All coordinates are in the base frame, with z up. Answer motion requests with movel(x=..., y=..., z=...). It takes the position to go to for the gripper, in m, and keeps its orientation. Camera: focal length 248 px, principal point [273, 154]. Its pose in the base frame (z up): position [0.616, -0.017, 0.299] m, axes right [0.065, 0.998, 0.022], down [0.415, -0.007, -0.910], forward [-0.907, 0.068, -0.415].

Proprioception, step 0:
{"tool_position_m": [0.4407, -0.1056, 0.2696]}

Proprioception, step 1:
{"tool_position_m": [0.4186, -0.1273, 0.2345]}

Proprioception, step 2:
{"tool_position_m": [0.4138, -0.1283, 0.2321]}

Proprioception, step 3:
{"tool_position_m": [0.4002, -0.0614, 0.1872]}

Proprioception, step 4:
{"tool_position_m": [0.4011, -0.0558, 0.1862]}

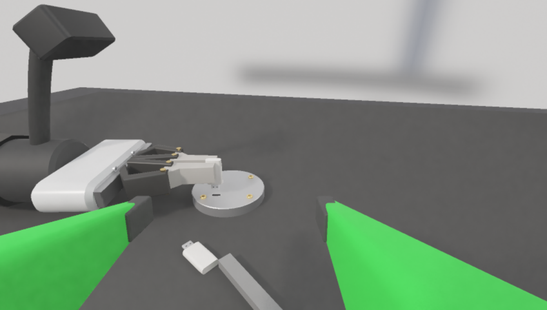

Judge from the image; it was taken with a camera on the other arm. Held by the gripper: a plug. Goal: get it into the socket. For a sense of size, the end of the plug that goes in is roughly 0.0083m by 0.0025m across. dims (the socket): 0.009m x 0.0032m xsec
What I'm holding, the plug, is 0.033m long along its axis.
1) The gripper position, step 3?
[0.4002, -0.0614, 0.1872]
